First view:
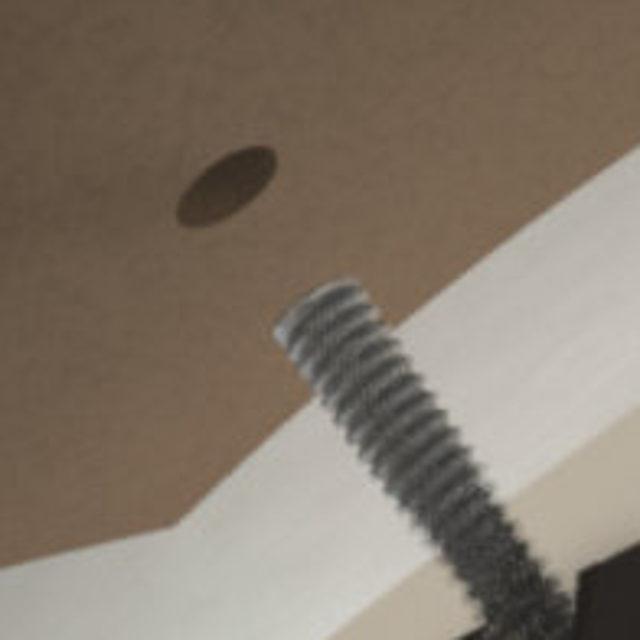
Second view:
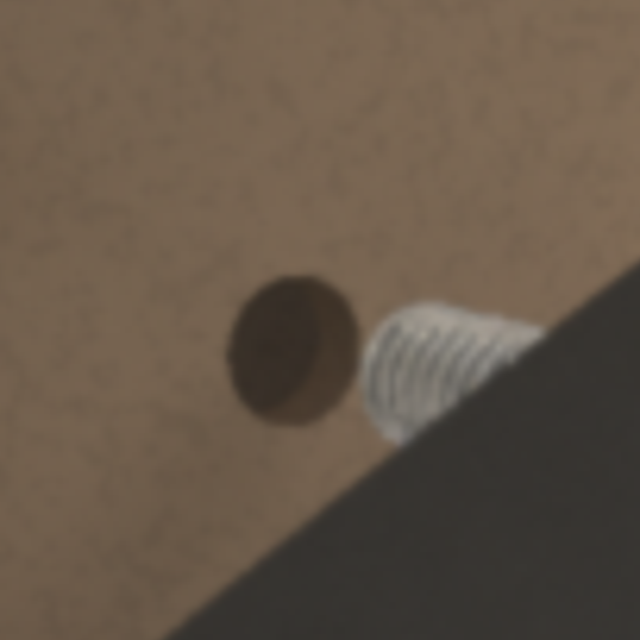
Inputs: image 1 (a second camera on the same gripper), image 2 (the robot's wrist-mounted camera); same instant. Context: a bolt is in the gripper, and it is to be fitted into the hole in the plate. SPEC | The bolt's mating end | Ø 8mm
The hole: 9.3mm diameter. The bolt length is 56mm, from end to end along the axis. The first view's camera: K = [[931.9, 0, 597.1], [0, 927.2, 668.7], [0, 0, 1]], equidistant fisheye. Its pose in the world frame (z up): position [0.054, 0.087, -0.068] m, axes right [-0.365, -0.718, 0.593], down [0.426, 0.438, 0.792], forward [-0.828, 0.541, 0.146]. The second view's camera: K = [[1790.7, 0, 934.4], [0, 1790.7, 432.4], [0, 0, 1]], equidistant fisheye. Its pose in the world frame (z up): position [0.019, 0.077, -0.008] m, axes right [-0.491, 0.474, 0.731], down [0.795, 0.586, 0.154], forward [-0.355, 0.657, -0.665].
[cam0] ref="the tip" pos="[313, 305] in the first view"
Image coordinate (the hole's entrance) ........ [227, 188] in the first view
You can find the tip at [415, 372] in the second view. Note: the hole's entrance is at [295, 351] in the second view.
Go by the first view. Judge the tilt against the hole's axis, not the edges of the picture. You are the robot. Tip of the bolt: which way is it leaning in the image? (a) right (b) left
a

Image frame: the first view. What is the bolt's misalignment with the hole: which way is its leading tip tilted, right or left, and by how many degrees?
Right, 2 degrees

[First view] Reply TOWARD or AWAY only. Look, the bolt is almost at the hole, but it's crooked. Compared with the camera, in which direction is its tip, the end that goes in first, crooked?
TOWARD

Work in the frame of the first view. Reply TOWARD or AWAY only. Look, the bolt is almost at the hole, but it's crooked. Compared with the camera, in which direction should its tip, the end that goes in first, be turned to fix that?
AWAY
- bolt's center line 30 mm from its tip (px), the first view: [534, 623]
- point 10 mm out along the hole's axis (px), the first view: [294, 277]
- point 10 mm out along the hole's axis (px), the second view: [375, 372]
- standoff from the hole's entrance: 12.4 mm
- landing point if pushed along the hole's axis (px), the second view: [313, 346]
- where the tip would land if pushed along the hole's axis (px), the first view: [231, 194]
